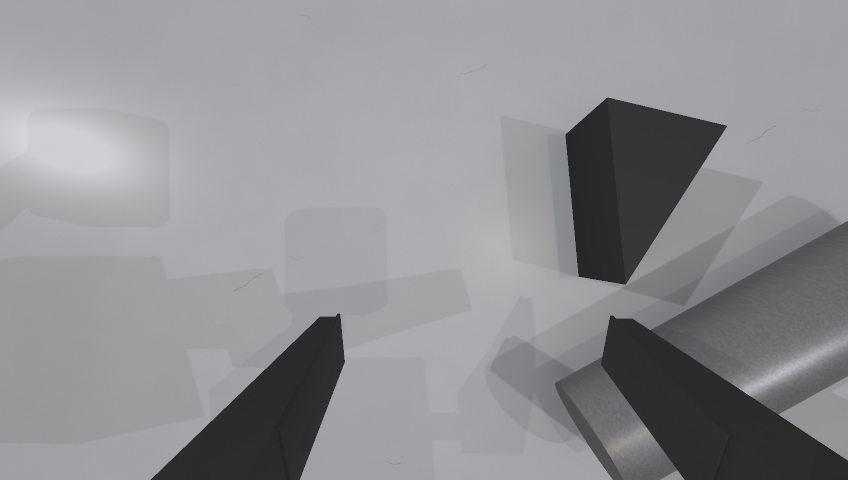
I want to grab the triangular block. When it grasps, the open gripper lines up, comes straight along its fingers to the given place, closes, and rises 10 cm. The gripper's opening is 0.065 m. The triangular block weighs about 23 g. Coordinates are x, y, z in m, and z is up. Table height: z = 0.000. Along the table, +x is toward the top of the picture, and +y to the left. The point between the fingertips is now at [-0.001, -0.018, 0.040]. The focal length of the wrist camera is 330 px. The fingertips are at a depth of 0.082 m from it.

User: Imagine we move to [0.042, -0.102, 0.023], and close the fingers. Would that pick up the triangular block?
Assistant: No
